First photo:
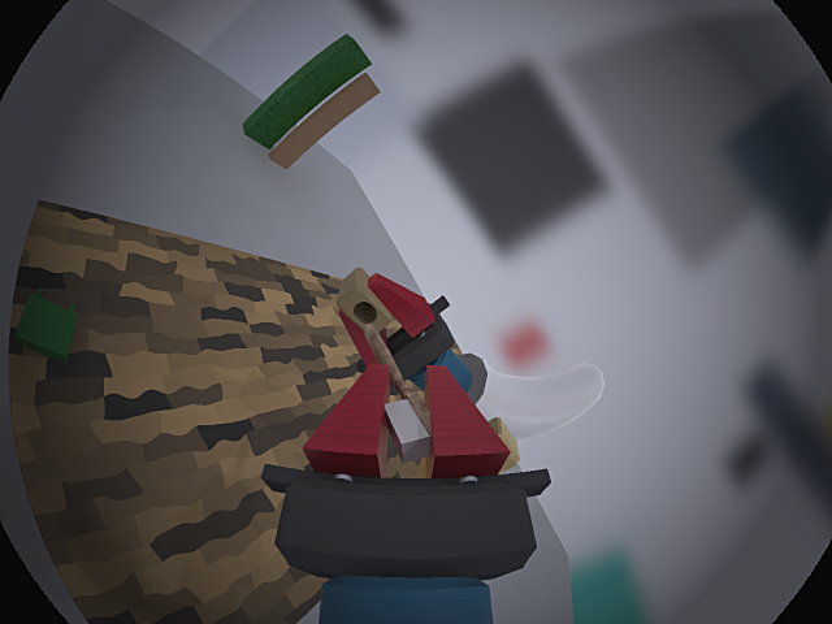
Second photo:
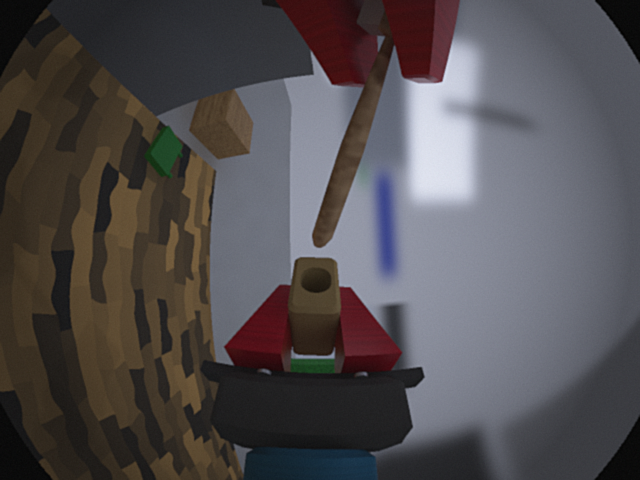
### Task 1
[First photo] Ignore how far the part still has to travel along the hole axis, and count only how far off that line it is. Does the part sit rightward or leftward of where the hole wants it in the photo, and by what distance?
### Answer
Rightward, 1.8 mm

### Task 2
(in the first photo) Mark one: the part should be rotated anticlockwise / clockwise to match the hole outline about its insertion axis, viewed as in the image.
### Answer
anticlockwise

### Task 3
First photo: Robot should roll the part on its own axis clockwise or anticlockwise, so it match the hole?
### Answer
anticlockwise

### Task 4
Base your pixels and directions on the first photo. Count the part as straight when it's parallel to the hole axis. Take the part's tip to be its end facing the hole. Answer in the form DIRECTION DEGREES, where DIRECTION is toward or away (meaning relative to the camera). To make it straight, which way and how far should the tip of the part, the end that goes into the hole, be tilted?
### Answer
toward 9

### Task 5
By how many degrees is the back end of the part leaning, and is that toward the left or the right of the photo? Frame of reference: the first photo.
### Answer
10°, toward the right.

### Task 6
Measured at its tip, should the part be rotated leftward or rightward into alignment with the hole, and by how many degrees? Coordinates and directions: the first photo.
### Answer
Rightward, 10°

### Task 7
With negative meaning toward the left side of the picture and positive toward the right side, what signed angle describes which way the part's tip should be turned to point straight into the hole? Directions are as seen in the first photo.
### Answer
+10°
